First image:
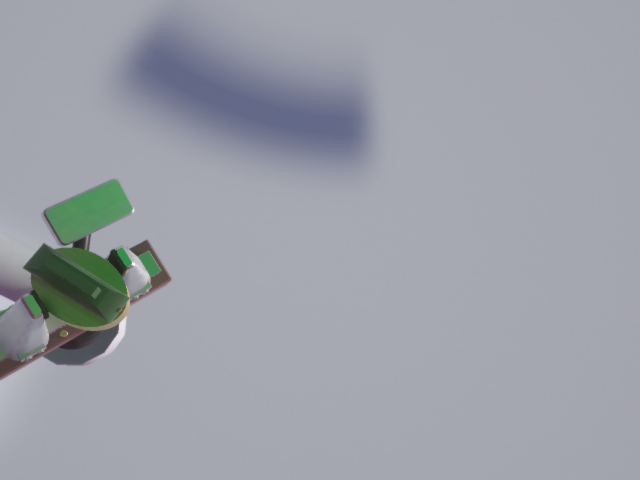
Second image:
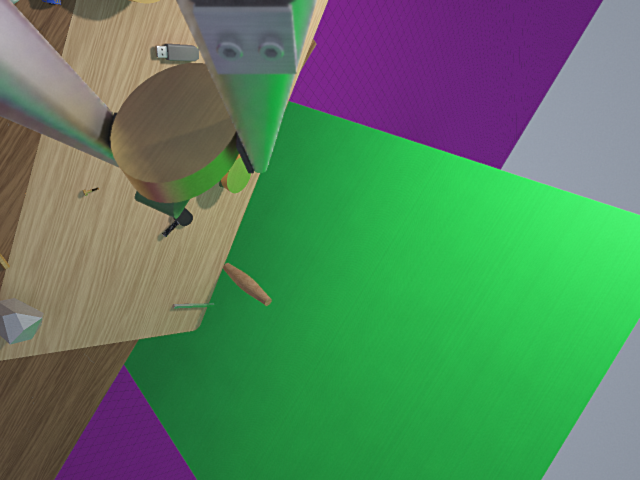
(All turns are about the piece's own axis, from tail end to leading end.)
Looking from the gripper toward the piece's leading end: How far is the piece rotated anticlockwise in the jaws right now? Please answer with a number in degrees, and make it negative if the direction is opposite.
-23
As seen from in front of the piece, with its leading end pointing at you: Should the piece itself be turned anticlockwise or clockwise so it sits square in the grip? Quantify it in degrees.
23 degrees clockwise
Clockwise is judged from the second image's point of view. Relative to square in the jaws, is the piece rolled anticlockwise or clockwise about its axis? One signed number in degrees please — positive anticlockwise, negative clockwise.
-23
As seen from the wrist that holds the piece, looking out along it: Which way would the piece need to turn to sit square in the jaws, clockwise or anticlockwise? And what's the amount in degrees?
23 degrees anticlockwise
